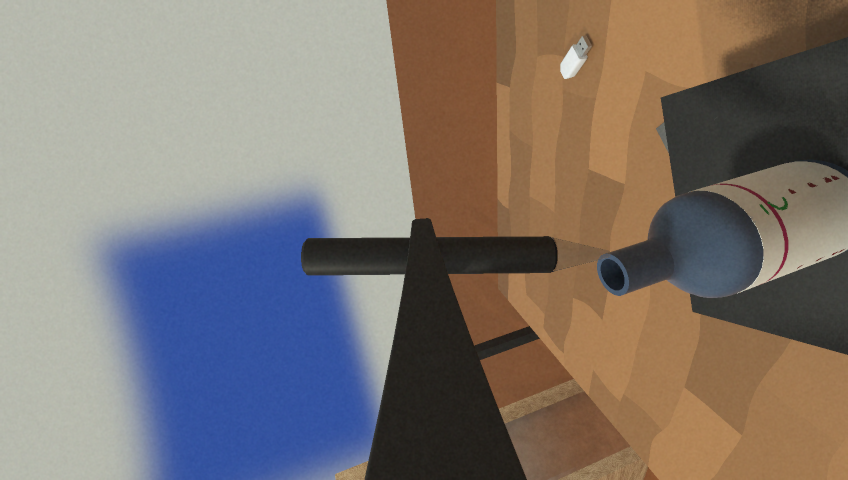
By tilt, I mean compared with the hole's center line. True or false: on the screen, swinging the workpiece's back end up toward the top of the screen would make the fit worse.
True
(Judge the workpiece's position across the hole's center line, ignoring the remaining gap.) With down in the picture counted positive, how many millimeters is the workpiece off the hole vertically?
-7.0 mm
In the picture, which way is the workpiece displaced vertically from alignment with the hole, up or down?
Up
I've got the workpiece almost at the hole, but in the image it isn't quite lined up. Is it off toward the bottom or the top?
top
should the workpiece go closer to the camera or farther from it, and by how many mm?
farther from the camera, 15.1 mm
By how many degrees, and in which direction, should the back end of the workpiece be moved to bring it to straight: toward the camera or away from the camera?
8.2°, toward the camera
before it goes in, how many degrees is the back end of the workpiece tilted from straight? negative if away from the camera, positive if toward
-8.2°
